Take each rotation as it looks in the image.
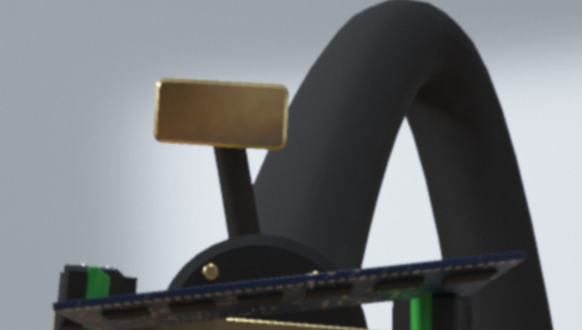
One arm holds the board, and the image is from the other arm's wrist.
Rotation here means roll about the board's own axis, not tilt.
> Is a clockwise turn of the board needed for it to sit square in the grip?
yes
